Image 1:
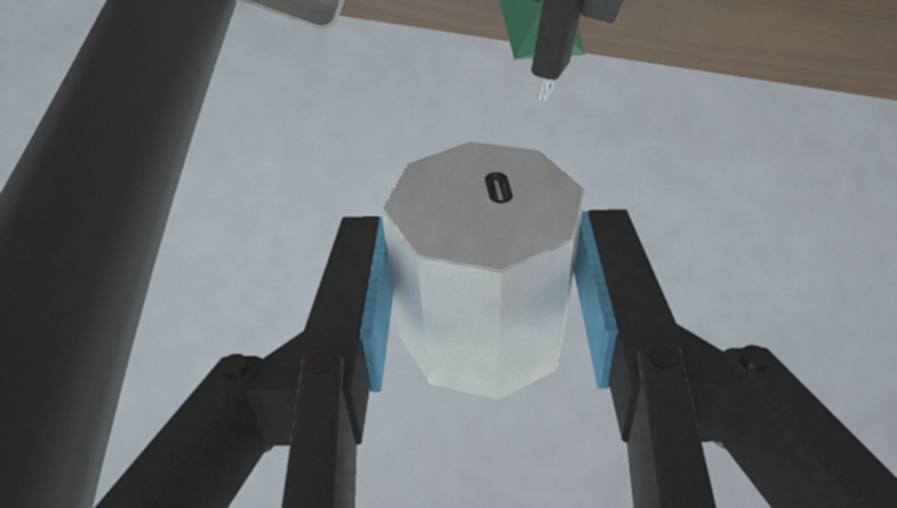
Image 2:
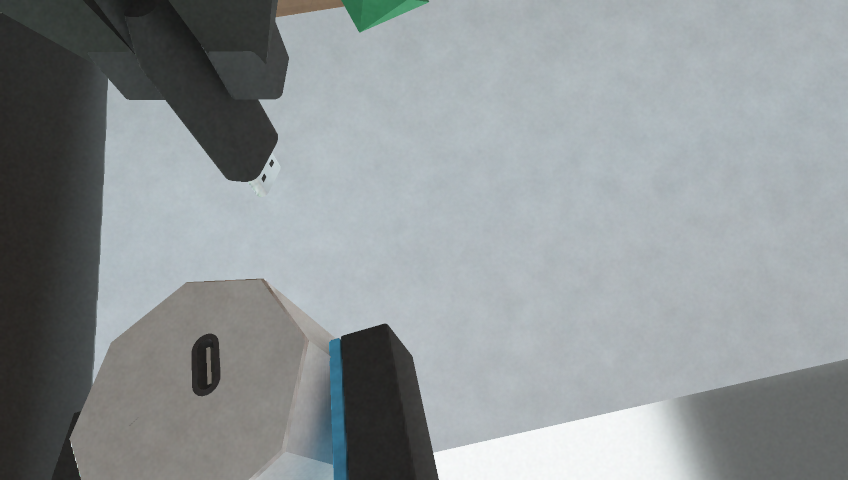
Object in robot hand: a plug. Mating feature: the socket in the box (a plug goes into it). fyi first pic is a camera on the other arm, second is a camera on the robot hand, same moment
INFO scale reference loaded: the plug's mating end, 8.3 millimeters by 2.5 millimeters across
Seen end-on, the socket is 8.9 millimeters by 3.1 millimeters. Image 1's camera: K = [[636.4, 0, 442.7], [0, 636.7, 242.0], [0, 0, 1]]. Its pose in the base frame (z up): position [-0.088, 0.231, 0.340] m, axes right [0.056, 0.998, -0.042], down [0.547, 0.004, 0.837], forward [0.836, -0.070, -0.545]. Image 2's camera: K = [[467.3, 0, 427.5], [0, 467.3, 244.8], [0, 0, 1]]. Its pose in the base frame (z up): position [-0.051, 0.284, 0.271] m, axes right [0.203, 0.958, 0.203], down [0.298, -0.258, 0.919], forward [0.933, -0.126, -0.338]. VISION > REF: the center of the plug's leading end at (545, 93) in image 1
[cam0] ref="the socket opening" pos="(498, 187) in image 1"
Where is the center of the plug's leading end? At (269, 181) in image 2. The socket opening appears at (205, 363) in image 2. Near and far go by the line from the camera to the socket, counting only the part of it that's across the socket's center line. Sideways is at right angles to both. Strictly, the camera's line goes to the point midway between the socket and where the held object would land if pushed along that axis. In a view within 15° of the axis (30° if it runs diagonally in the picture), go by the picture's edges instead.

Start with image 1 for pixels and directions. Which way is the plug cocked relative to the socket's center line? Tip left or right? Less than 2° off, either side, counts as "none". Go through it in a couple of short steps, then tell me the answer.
Tip at (545, 93)
20 mm back along its center line: (560, 15)
If it were straight, that would be at (551, 14)
The difference has a component of 9.6 px right
At about 4.49 px/mm, that's 9.6 / 4.49 = 2.1 mm
Its tail end leans asin(2.1 / 20) = 6° that way, so its tip points left
Answer: Left

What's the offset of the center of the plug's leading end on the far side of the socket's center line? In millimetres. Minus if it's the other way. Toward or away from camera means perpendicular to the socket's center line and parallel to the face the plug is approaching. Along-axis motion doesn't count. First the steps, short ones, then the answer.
Image 1: tip at (545, 93), socket at (498, 187)
Image 2: tip at (269, 181), socket at (205, 363)
Let g be the gap along the axis, d the offset away from image 1's camera, and s the offset to the right in image 1
s ≈ 9.6 mm
In image 1 it looks 23.2 mm out along the axis: 0.78 g + 0.62 d - 0.03 s = 23.2
In image 2 it looks -34.8 mm across the axis (down is positive): -0.88 d - 0.48 s = -34.8
Solving: g = 2.8 mm, d = 34.3 mm
Answer: 34.3

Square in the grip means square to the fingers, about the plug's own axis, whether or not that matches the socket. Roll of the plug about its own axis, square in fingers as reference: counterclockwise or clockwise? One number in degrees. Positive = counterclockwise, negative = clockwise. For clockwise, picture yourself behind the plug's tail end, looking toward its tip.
-12

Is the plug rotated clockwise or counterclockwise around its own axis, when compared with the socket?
Clockwise
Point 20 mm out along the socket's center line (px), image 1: (500, 105)
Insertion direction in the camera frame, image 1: [0.04, 0.73, 0.68]
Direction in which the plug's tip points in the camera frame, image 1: [-0.06, 0.72, 0.69]
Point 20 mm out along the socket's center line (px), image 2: (107, 318)
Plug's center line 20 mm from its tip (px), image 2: (216, 101)
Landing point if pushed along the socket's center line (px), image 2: (276, 189)
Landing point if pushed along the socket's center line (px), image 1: (544, 103)
